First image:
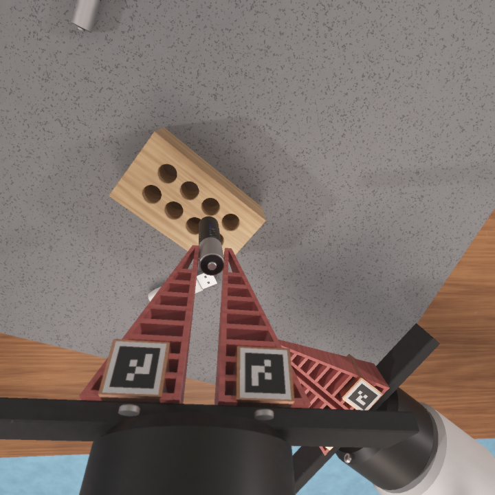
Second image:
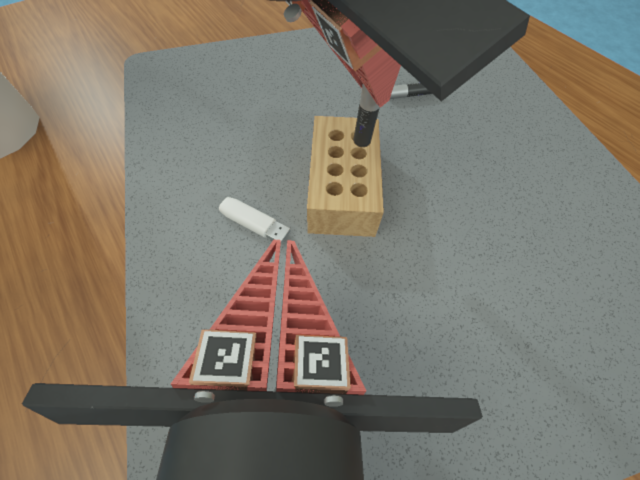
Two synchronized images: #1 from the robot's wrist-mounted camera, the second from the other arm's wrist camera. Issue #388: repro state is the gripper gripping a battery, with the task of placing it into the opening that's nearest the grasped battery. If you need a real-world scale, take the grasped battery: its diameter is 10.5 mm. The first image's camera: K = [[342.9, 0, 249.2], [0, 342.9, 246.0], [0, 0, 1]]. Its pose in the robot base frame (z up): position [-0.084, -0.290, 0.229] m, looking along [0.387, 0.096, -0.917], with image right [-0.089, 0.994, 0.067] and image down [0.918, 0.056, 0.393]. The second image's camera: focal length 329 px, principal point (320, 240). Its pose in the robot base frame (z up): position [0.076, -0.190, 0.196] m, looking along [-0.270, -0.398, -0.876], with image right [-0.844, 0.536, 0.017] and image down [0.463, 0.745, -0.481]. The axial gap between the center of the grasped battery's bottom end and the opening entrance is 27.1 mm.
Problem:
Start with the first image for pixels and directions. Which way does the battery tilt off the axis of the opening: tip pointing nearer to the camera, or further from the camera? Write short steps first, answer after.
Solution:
Tip at (208, 225)
30 mm back along its center line: (210, 250)
If it were straight, that would be at (205, 247)
The difference has a component of 1.8 px further from the camera
At about 2.04 px/mm, that's 1.8 / 2.04 = 0.9 mm
Its rear end leans asin(0.9 / 30) = 2° that way, so its tip points nearer to the camera
=> nearer

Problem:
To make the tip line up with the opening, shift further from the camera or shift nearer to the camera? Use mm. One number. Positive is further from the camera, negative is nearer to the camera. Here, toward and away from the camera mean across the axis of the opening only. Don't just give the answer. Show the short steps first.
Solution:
The first image: tip at (208, 225), opening at (210, 207)
The second image: tip at (362, 140), opening at (359, 170)
Let g be the gap along the axis, d the offset away from the first image's camera, and s the offset to the right in the first image
s ≈ 0.2 mm
In the first image it looks 9.7 mm out along the axis: 0.29 g + 0.96 d = 9.7
In the second image it looks 16.9 mm out along the axis: 0.66 g - 0.47 d - 0.58 s = 16.9
Solving: g = 27.1 mm, d = 1.9 mm
=> -1.9

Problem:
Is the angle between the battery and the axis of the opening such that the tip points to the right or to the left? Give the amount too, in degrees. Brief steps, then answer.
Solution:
Tip at (208, 225)
30 mm back along its center line: (210, 250)
If it were straight, that would be at (205, 247)
The difference has a component of 5.3 px to the right
At about 2.25 px/mm, that's 5.3 / 2.25 = 2.4 mm
Its rear end leans asin(2.4 / 30) = 5° that way, so its tip points to the left
=> left, 5°

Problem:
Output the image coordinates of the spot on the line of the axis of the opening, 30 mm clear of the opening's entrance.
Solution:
(208, 223)

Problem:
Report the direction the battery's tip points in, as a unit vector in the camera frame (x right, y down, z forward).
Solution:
[-0.14, -0.43, 0.89]

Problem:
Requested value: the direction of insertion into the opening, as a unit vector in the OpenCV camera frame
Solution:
[-0.07, -0.39, 0.92]

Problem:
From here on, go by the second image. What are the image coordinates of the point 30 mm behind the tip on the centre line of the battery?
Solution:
(370, 99)

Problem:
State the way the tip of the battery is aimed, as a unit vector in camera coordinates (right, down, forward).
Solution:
[-0.03, 0.41, 0.91]

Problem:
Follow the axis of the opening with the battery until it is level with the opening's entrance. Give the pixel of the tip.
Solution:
(356, 171)

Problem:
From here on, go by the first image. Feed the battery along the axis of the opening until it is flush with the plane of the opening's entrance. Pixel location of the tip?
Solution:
(210, 210)
